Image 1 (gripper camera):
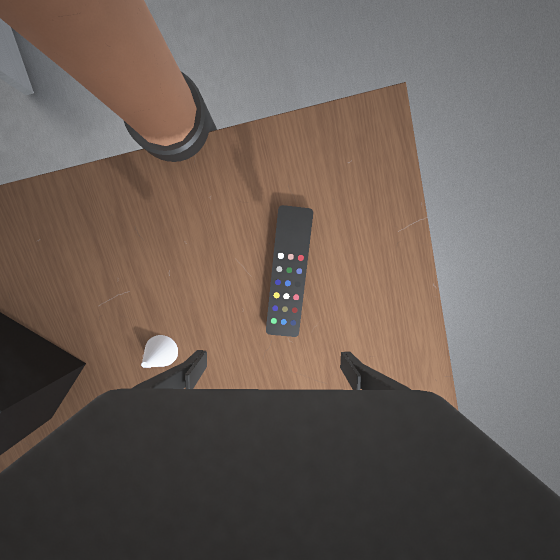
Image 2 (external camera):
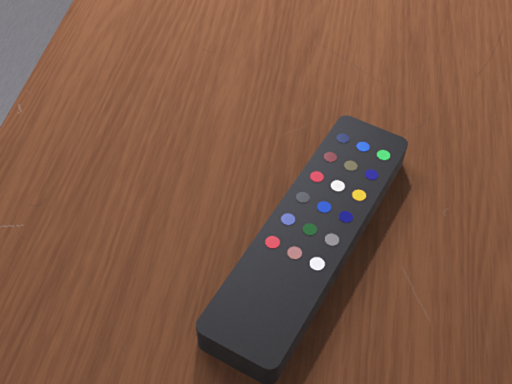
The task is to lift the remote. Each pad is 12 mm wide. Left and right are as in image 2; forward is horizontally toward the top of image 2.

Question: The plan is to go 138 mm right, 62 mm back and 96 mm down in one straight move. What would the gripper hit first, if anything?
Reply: Nothing
